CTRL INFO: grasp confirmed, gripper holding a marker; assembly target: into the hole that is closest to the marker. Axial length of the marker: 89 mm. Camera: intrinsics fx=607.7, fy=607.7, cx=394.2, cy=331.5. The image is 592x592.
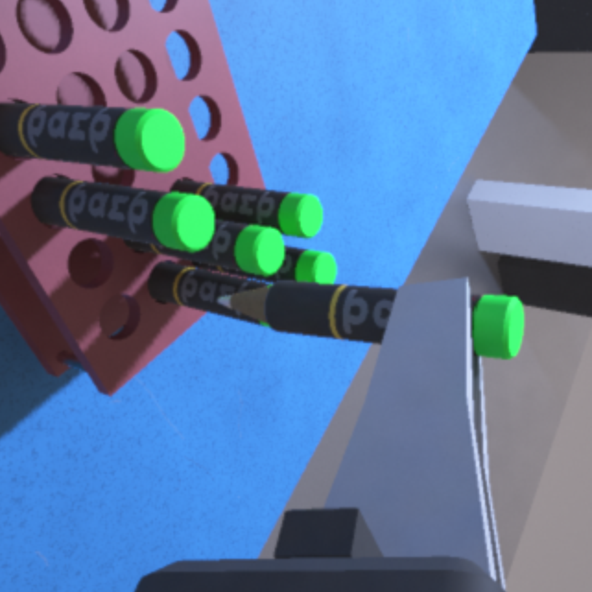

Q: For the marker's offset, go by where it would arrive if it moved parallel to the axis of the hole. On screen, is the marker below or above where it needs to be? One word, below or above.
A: below
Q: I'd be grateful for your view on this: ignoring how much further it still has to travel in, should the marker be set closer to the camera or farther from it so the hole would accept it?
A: closer
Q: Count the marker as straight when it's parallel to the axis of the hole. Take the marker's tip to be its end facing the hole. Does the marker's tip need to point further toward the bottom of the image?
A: No
